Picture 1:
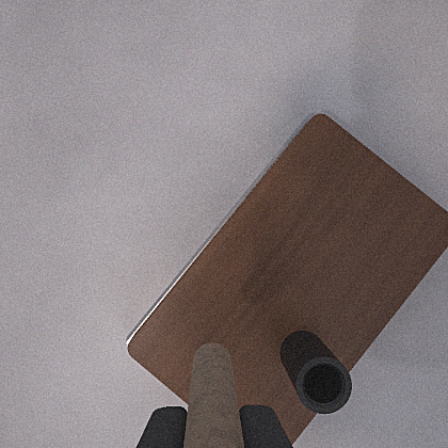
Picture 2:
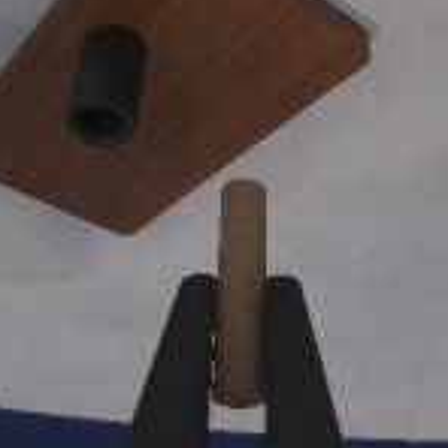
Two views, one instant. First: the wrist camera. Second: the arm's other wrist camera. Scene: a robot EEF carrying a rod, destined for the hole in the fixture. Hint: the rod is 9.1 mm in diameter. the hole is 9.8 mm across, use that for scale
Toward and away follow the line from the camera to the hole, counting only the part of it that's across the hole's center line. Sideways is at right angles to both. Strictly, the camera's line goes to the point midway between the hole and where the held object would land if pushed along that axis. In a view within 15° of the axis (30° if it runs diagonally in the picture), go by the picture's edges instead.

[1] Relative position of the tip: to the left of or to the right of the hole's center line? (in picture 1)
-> Left
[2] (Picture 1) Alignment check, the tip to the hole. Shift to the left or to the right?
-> Right
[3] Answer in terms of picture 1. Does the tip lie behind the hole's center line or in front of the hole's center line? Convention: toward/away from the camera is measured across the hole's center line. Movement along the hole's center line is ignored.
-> In front
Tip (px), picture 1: (212, 362)
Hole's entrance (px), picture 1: (324, 385)
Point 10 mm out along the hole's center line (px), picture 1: (337, 405)
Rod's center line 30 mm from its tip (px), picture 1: (213, 438)
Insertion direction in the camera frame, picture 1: [0.00, 0.05, 1.00]
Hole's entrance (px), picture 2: (100, 125)
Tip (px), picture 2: (244, 192)
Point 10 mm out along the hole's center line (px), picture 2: (92, 164)
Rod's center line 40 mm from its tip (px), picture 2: (238, 379)
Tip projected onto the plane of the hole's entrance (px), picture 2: (245, 156)
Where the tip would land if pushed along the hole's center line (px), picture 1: (211, 348)
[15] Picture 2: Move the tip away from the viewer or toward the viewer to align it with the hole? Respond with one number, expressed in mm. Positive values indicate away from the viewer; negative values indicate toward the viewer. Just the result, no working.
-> -5.3
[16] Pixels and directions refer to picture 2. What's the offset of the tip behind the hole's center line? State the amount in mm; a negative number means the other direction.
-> 5.3
